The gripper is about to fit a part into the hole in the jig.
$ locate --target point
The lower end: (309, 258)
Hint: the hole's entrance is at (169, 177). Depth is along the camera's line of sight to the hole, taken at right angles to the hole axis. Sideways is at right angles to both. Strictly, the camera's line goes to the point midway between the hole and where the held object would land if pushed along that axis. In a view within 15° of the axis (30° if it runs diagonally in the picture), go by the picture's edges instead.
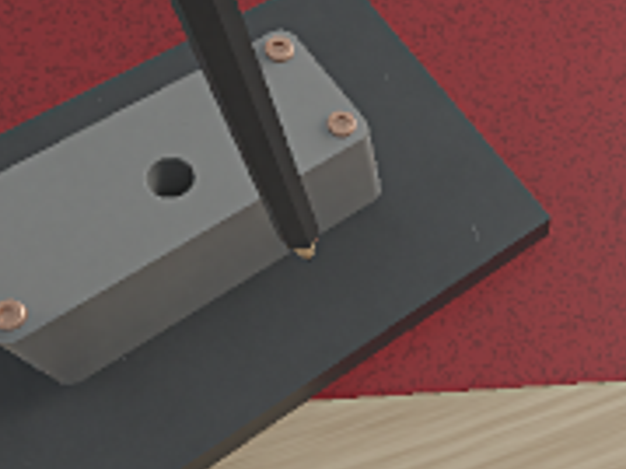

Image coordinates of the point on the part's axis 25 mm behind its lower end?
(289, 210)
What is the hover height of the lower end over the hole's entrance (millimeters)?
10.1
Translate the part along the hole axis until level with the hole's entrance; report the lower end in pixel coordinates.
(315, 274)
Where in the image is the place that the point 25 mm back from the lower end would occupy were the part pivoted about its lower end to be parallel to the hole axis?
(289, 214)
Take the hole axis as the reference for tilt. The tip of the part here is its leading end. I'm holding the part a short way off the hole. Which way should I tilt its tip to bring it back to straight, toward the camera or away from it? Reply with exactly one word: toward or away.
away
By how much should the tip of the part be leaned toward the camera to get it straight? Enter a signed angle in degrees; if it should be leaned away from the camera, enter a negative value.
-2°
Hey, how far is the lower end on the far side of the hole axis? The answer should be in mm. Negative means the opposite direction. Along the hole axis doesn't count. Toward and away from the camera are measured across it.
-36.1
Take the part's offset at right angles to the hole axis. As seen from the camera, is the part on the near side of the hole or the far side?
near
